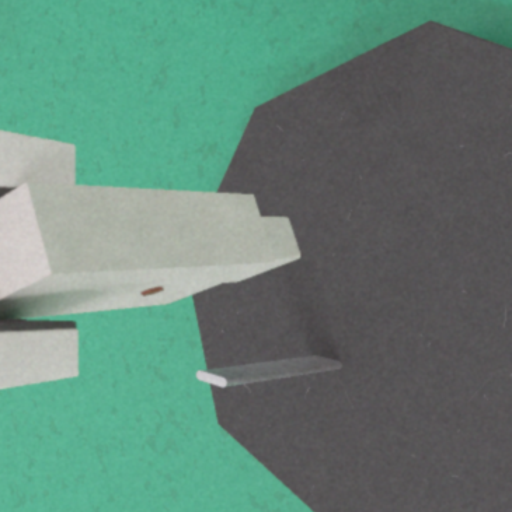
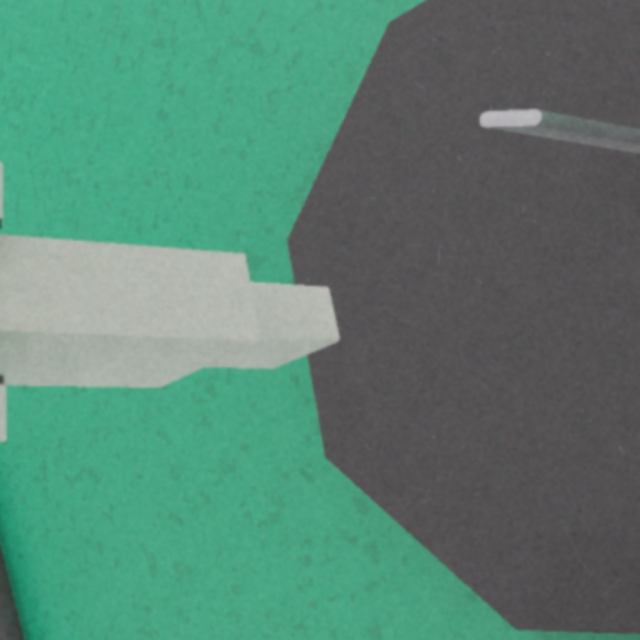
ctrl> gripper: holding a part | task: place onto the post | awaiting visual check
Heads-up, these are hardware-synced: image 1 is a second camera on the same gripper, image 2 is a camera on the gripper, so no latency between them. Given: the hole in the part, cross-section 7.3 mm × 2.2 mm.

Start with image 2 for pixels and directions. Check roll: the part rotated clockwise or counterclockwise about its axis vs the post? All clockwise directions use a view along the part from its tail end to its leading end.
counterclockwise
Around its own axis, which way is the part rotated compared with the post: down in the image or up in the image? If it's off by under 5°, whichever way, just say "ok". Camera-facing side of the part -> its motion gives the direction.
up
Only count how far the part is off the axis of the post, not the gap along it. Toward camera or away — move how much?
14.4 mm toward the camera.
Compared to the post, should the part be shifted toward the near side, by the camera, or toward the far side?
Toward the near side, 14.4 mm.
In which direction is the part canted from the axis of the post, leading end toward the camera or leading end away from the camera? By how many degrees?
toward, 5.8°
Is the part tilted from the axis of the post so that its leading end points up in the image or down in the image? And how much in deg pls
down, 0.3°
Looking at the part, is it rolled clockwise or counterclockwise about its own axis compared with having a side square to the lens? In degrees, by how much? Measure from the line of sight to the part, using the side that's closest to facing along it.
counterclockwise, 20.1°
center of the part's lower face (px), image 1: [262, 250]
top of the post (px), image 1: [211, 378]
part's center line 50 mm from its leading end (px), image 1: [27, 257]
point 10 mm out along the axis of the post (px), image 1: [173, 384]
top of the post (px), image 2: [509, 118]
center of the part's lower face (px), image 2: [300, 329]
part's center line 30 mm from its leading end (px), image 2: [79, 319]
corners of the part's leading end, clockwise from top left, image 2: [262, 319], [330, 286], [342, 340], [272, 369]
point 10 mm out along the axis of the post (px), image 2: [449, 107]
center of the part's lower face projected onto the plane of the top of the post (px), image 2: [359, 330]
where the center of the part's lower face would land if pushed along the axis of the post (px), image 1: [300, 250]
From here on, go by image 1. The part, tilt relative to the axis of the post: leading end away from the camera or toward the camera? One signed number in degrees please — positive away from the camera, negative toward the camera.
5.6
